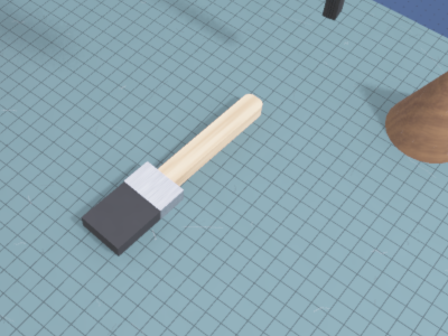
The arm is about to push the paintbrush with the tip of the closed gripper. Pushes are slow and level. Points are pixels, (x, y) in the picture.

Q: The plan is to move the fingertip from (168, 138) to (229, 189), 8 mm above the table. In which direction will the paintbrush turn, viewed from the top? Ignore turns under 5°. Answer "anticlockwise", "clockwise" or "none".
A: clockwise
